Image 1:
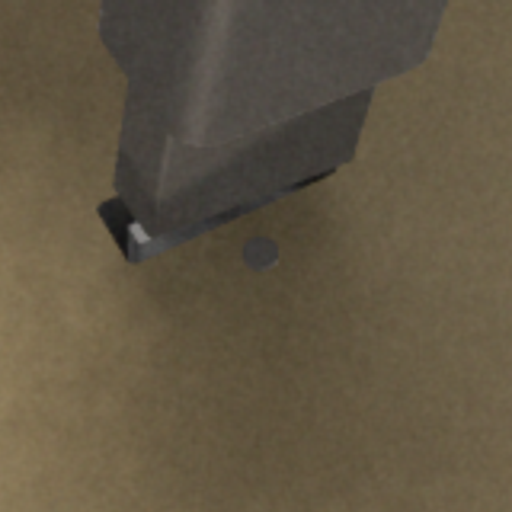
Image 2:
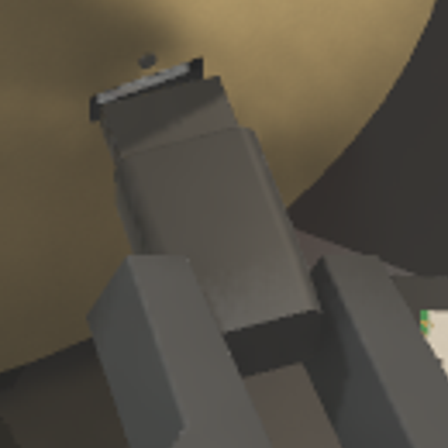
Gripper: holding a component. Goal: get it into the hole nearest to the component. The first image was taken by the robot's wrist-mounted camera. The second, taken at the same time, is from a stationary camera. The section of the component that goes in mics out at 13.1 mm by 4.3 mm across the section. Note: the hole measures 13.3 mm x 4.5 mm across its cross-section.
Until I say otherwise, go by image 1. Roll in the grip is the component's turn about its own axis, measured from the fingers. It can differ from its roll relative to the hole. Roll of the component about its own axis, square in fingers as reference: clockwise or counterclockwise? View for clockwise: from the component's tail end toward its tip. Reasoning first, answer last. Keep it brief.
Across its tip, its midline runs from (129, 214) to (334, 135)
Square in the fingers, that would run from (113, 169) to (351, 179)
So it's rolled about 28° counterclockwise
=> Counterclockwise
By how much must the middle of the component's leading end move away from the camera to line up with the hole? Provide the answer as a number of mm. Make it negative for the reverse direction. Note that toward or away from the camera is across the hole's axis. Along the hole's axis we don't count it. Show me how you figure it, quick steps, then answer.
Image 1: tip at (233, 174), hole at (217, 188)
Image 2: tip at (159, 100), hole at (146, 89)
Let g be the gap along the axis, d the offset away from image 1's camera, and s the offset to the right in image 1
s ≈ 0.8 mm
In image 1 it looks 0.8 mm out along the axis: 0.62 g + 0.79 d = 0.8
In image 2 it looks 0.6 mm across the axis (right is positive): -0.78 d - 0.63 s = 0.6
Solving: g = 3.1 mm, d = -1.4 mm
=> 1.4
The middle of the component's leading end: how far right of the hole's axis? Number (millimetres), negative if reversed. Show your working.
Tip at (233, 174), hole at (217, 188)
Gap along the axis ≈ 3.0 mm
Pushed straight in, it lands at (229, 210)
Its miss has a component of 14.3 px right
Scale that way ≈ 17.9 px/mm
Offset = 14.3 / 17.9 = 0.8 mm
=> 0.8
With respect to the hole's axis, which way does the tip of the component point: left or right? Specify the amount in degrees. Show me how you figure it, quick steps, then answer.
Tip at (233, 174)
10 mm back along its center line: (268, 23)
If it were straight, that would be at (245, 37)
The difference has a component of 21.5 px right
At about 20.5 px/mm, that's 21.5 / 20.5 = 1.0 mm
Its tail end leans asin(1.0 / 10) = 6° that way, so its tip points left
=> 6° left
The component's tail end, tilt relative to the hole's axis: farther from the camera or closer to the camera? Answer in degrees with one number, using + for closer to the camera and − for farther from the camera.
-6
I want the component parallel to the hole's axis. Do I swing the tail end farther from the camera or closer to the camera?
Closer
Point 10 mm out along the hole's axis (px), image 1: (227, 58)
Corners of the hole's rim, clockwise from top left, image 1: (93, 206), (302, 111), (341, 170), (130, 267)
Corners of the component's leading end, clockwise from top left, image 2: (99, 103), (219, 73), (219, 97), (100, 128)
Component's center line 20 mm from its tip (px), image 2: (216, 252)
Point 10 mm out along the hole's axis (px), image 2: (187, 158)
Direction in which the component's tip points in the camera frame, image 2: [-0.29, -0.76, 0.59]
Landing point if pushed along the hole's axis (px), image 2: (147, 80)
